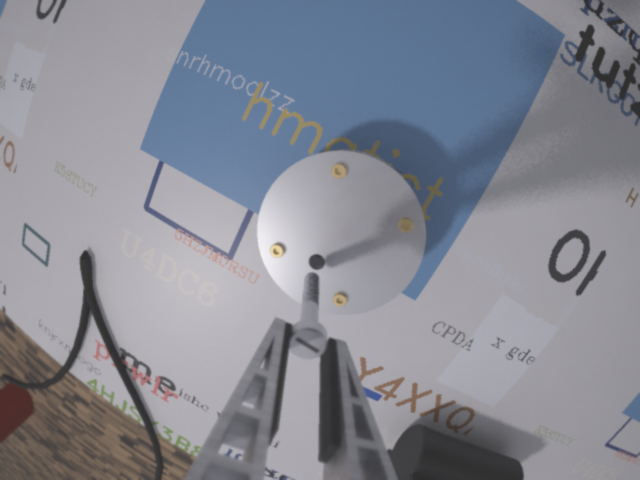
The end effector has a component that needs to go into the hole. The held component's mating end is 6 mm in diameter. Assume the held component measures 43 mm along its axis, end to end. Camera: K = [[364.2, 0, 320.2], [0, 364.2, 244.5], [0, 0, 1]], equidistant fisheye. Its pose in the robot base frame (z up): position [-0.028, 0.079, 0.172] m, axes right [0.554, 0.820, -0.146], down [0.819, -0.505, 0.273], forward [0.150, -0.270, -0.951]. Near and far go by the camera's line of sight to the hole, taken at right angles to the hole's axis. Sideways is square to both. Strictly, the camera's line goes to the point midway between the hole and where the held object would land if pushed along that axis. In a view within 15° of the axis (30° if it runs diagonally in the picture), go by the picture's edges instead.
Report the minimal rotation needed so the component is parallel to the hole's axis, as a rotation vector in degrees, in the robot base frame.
[4, -8, 0]
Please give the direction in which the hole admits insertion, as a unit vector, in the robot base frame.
[0.00, 0.00, -1.00]
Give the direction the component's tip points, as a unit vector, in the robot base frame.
[-0.14, -0.07, -0.99]
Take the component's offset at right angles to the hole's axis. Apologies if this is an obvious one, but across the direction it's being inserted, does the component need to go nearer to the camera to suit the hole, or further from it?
nearer
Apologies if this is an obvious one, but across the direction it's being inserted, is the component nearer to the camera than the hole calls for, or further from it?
further
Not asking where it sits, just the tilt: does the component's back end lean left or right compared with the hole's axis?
Right
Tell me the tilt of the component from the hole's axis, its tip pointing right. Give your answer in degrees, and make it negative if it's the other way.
-9
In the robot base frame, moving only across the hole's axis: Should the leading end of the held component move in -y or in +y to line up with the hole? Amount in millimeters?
+y, 2 mm
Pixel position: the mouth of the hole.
[316, 262]
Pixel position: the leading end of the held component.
[312, 278]
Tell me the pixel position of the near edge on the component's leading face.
[315, 272]
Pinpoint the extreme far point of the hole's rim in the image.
[313, 269]
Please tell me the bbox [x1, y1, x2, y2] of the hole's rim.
[308, 253, 325, 269]
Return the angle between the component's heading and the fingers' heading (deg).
0°
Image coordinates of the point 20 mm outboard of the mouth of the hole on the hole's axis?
[308, 279]
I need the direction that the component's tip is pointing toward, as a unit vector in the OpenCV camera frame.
[0.01, -0.35, 0.94]
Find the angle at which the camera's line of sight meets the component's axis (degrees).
26°
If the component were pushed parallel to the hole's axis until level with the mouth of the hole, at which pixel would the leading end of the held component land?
[316, 269]
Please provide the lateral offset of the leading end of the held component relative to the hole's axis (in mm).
3 mm
